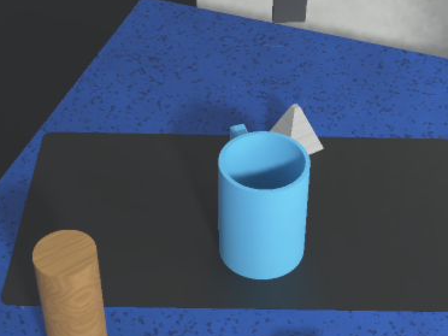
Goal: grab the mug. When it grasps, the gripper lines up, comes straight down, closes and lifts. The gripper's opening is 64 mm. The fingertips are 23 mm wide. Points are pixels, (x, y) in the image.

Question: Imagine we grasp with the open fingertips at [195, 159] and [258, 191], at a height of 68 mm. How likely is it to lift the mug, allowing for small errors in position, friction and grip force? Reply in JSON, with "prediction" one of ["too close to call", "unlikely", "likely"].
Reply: {"prediction": "likely"}
